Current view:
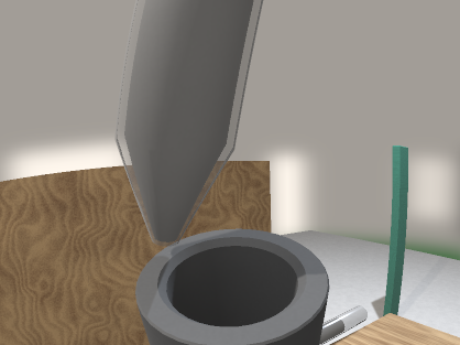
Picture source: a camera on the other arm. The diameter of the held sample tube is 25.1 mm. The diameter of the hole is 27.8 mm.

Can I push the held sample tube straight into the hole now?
No. Tilt the held sample tube's back end 12° left and 5° toward the camera, pivoting on its tip. Move the held sample tube 1.3 cm right and 1.2 cm toward the camera. Then push it straight in.
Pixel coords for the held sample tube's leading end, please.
(165, 240)
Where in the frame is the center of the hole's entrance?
(231, 273)
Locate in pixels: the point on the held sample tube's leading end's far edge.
(165, 235)
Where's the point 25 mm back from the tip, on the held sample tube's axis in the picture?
(176, 129)
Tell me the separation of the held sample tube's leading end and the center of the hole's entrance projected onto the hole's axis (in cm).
0.3
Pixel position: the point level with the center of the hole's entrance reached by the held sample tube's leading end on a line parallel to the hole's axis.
(167, 252)
